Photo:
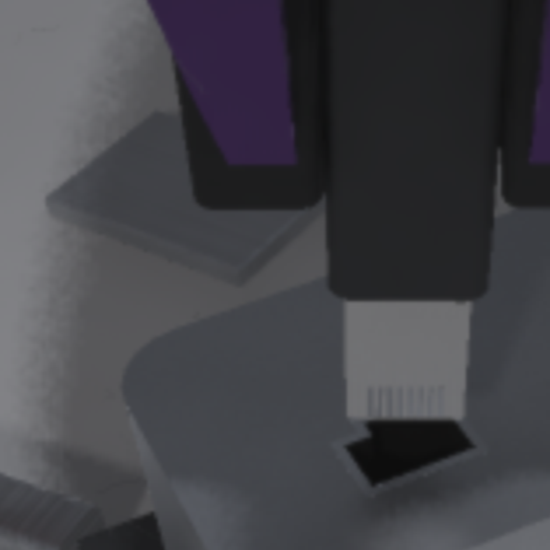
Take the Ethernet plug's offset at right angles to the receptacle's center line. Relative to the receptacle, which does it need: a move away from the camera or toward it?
away

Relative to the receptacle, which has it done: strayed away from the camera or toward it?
toward

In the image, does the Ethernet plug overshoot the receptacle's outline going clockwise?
Yes.

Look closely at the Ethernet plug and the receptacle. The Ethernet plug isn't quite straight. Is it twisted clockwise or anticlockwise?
clockwise

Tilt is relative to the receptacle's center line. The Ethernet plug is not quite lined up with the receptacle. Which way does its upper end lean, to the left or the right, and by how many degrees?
To the right, 4°

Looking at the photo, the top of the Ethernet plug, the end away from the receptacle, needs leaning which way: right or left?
left

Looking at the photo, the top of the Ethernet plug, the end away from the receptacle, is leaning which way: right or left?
right
